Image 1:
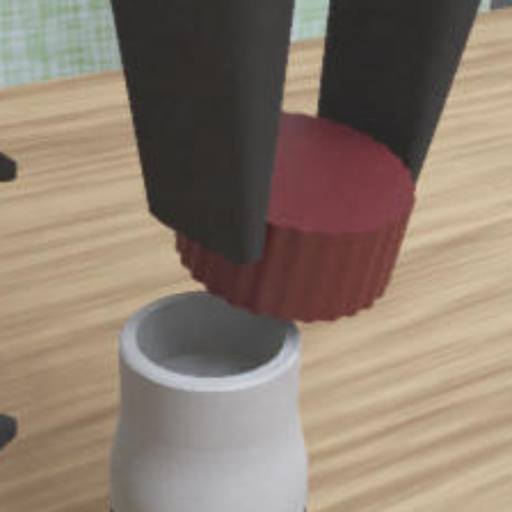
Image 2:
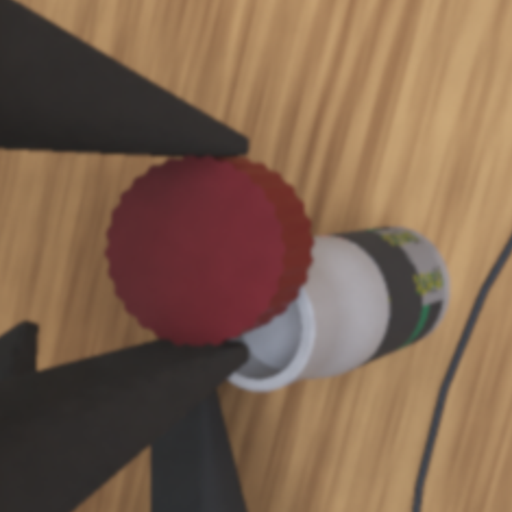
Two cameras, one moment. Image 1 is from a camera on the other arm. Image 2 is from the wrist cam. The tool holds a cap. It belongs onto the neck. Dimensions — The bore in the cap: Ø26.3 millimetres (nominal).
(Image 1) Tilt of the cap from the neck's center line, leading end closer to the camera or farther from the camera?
Farther

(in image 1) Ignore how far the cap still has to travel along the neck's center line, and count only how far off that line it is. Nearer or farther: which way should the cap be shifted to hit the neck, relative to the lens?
Nearer

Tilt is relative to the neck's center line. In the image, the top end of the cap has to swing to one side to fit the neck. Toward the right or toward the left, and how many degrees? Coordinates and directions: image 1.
Toward the left, 9°

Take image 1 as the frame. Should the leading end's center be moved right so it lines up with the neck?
No
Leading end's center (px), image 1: (283, 251)
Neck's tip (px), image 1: (210, 334)
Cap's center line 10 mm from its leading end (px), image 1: (296, 194)
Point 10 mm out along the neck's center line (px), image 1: (211, 270)
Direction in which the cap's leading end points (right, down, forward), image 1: [-0.17, 0.81, 0.55]
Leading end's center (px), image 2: (229, 244)
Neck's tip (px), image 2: (254, 324)
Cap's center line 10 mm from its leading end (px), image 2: (205, 248)
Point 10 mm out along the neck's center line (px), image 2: (222, 333)
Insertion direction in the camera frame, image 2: [0.36, -0.02, 0.93]
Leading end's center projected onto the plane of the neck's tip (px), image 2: (251, 241)
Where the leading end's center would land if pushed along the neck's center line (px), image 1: (281, 292)
